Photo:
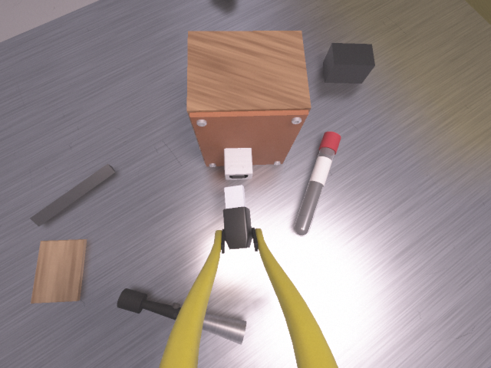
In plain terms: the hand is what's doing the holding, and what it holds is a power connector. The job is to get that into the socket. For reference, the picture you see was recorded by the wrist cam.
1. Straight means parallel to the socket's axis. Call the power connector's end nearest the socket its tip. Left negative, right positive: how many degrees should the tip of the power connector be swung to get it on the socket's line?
3°
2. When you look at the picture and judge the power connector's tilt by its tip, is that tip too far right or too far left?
The tip is too far left.
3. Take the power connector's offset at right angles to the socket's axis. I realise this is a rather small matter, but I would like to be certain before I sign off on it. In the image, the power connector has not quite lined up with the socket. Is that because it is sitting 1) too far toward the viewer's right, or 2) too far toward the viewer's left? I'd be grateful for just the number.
2
